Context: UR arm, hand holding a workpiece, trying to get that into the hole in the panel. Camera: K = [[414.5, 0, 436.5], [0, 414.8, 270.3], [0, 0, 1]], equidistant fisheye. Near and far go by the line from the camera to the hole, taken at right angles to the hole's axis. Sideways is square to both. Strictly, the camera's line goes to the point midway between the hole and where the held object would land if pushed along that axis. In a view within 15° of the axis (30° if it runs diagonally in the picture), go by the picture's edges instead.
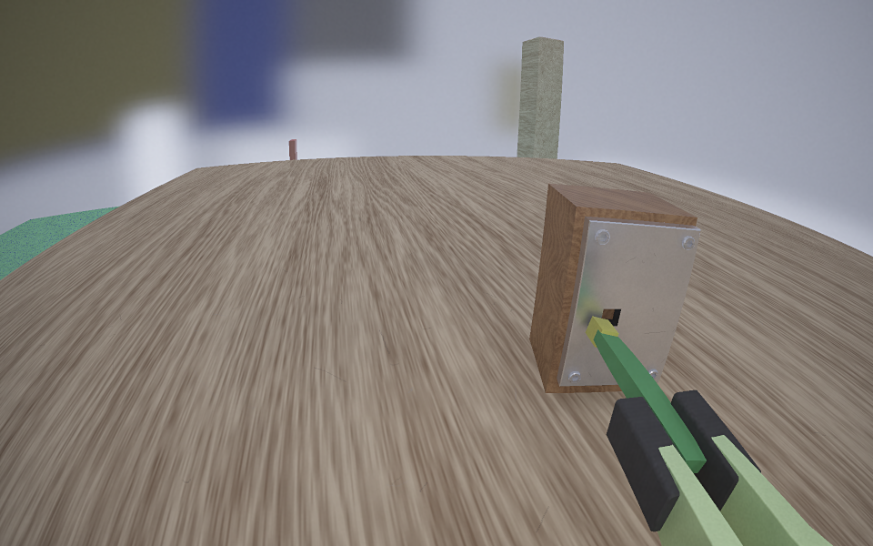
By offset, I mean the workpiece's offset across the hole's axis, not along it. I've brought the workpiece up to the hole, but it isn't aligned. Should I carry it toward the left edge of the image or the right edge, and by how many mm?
The right edge, 6 mm

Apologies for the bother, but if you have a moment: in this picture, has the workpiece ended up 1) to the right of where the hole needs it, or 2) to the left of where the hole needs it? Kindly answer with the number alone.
2

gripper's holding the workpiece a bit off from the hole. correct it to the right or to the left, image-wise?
to the right

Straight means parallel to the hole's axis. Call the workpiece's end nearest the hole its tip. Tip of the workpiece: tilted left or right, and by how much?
Left by 2.9°

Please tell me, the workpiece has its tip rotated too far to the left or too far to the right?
Too far to the left.

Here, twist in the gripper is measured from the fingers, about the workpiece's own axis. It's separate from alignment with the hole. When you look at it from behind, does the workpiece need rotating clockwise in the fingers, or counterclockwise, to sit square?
counterclockwise

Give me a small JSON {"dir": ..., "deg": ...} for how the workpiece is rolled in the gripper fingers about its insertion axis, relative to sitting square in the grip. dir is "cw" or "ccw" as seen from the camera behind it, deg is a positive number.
{"dir": "cw", "deg": 14.9}

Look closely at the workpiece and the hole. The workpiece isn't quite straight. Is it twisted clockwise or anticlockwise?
clockwise
